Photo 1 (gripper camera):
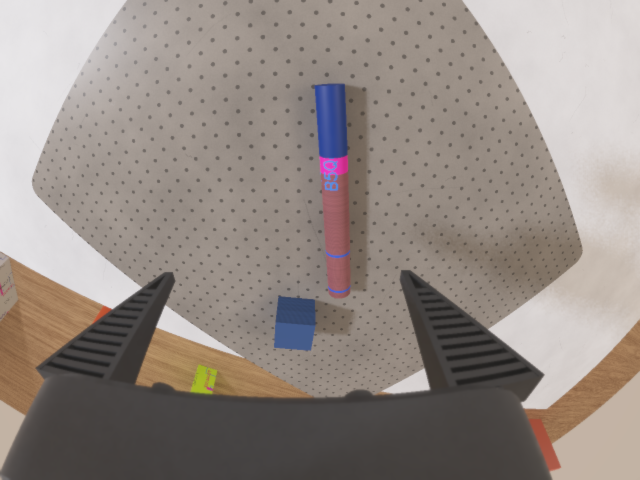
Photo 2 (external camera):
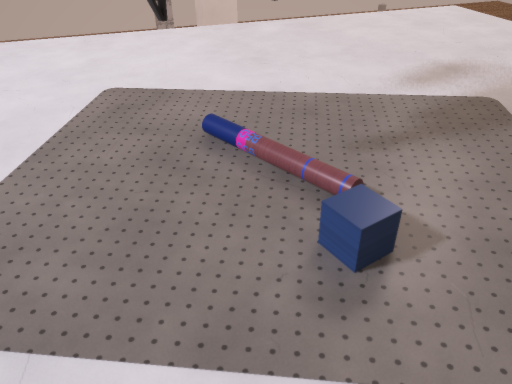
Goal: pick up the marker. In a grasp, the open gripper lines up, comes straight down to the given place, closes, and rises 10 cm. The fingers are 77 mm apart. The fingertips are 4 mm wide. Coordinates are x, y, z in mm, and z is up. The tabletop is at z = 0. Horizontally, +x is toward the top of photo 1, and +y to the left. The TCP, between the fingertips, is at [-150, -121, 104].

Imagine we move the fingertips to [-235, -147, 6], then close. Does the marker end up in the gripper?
Yes
